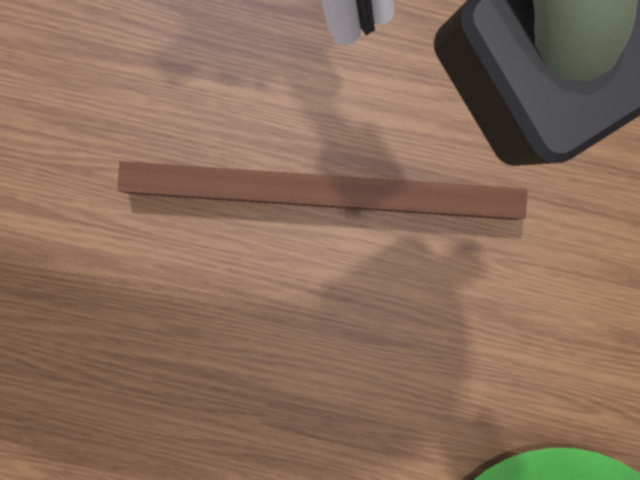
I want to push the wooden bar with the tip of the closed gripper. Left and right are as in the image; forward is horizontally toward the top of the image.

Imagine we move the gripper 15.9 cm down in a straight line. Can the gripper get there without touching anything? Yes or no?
Yes
